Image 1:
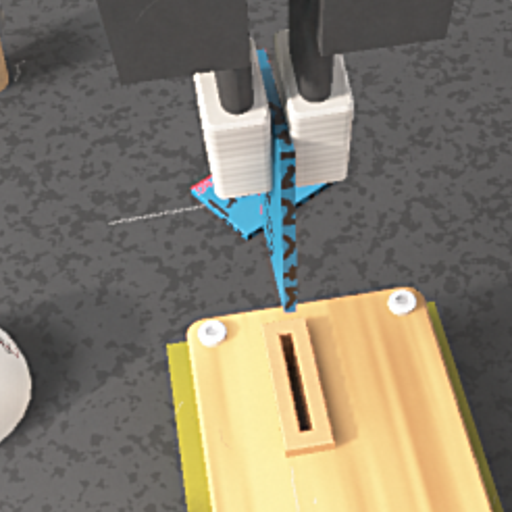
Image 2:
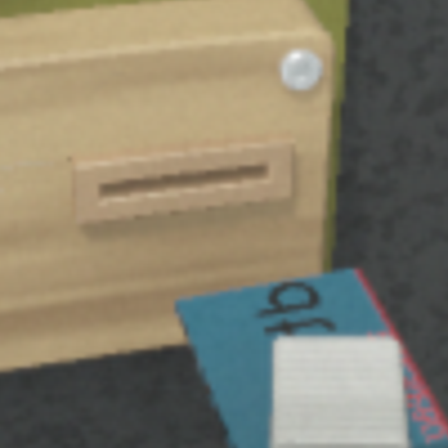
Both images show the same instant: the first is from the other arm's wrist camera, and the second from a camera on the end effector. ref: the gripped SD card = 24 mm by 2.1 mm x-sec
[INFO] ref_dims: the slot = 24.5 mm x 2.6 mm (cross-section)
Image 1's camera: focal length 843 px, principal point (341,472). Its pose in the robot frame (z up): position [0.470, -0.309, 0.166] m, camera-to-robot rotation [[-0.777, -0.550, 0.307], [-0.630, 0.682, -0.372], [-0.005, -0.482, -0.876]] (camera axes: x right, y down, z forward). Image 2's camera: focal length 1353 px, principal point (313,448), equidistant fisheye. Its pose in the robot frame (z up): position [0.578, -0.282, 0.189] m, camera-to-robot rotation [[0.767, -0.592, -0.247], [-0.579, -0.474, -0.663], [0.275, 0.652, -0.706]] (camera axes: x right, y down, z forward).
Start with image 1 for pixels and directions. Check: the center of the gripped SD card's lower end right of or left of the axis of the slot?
left
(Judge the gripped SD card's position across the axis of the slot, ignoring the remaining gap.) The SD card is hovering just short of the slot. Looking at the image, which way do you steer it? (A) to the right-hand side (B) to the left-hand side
A
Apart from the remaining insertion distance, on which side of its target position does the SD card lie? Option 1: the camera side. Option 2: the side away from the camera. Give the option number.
2
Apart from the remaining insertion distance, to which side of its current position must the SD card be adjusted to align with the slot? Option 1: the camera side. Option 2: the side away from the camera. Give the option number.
1
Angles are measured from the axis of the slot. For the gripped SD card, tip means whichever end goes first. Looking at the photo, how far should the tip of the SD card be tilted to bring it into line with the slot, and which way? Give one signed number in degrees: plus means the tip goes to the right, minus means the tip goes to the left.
3°
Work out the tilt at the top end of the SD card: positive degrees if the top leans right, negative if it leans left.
+3°
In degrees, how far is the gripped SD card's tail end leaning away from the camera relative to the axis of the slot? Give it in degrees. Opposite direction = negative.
+3
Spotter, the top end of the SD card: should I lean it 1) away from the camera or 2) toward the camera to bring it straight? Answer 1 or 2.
2
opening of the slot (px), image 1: (295,379)
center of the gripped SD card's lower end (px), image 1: (278,263)
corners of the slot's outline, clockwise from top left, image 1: (279,333), (291,331), (313,428), (300,431)
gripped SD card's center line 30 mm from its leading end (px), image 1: (272,109)
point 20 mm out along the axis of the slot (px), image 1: (290,316)
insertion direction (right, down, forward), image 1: [0.01, 0.48, 0.88]
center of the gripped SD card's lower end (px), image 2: (267,288)
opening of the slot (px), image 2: (185,182)
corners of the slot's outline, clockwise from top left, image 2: (100,185), (269,165), (269,180), (101,201)
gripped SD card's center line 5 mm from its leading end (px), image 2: (279,313)
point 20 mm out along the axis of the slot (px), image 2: (216,259)
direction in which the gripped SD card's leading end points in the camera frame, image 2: [-0.32, -0.68, 0.66]
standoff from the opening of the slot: 29.1 mm
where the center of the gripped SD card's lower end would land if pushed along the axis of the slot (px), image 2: (216,174)
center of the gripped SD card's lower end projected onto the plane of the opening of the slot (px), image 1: (288,362)
